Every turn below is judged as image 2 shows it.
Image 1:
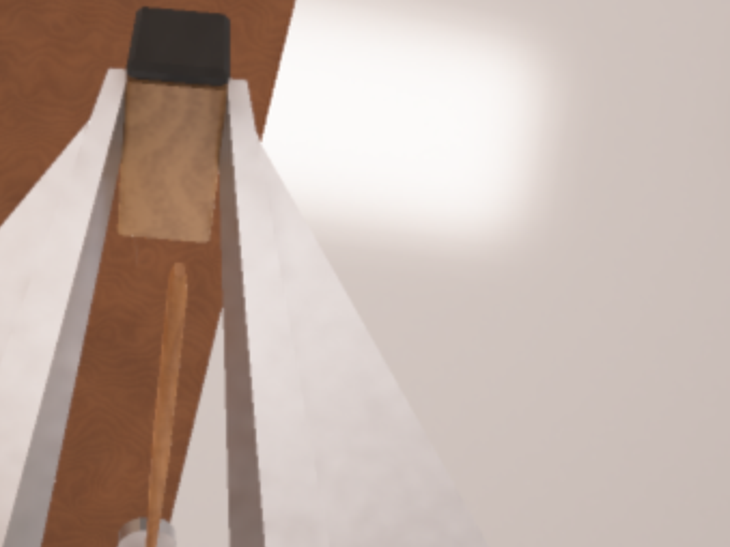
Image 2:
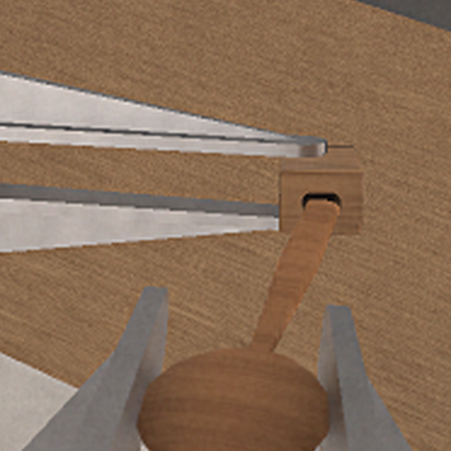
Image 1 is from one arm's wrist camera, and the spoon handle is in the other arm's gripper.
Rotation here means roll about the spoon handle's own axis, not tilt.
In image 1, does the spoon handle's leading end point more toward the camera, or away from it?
toward
